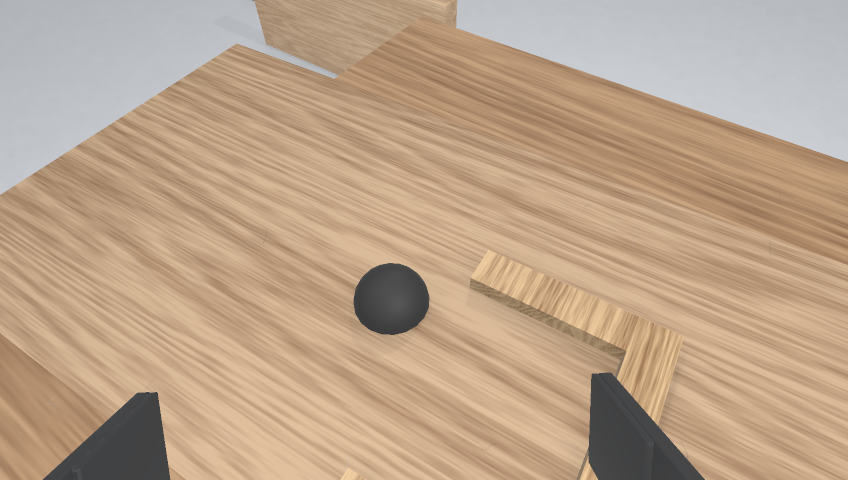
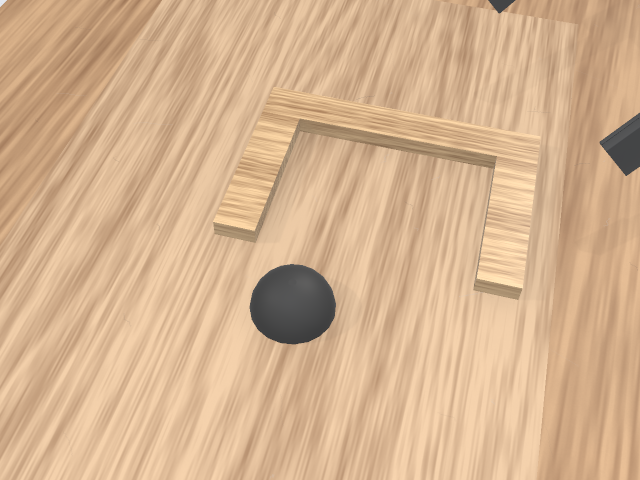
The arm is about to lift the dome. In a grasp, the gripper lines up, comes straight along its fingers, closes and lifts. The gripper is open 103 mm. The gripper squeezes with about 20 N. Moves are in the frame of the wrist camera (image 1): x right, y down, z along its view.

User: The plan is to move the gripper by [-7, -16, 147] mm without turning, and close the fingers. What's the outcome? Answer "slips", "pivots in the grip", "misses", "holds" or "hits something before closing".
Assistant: slips
